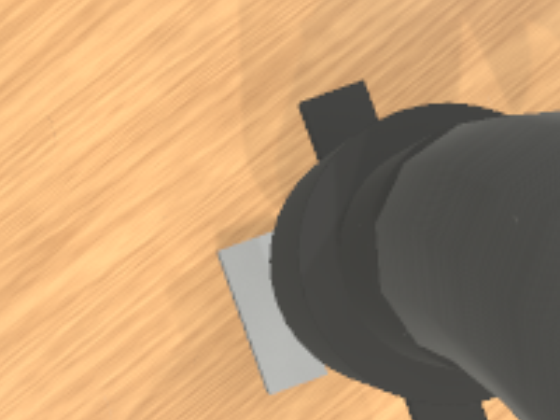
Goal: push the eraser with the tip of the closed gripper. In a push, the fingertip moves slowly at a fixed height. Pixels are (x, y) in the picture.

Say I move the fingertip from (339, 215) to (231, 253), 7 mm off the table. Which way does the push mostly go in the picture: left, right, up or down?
left

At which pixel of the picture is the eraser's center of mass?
(271, 312)

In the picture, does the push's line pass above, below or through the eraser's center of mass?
Above it

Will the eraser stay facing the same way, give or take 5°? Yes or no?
No
